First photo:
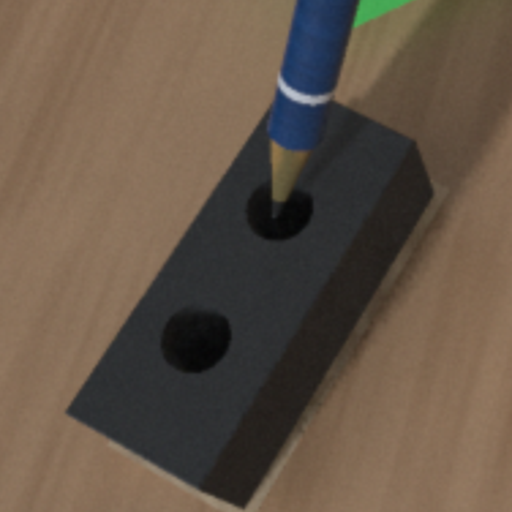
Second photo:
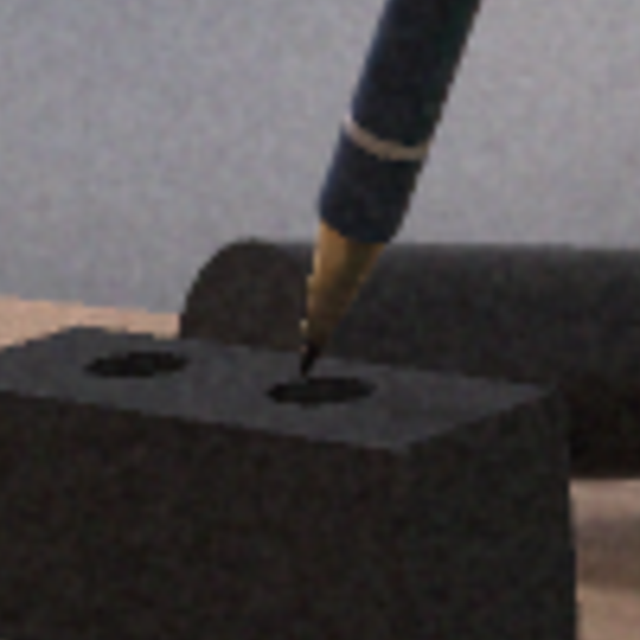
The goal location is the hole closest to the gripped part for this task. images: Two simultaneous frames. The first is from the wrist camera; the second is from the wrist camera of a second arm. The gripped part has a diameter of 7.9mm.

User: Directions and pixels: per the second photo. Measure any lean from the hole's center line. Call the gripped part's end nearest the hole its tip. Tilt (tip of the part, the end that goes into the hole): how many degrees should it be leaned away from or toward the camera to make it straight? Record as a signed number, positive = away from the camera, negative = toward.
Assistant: -26°
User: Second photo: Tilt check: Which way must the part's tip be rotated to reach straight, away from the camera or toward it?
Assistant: The tip must be rotated 26° toward the camera.
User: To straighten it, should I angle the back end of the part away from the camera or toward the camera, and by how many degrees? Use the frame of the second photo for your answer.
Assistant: Away from the camera, 26 degrees
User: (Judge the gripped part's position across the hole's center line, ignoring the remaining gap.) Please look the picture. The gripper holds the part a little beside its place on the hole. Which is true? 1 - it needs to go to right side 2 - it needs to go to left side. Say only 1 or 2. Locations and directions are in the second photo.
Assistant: 1
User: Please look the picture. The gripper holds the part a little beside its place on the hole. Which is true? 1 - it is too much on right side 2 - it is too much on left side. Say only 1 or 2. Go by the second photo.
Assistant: 2
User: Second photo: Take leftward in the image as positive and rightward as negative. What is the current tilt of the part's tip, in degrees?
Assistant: 18°
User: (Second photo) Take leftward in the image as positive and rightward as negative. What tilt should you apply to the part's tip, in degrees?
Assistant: -18°
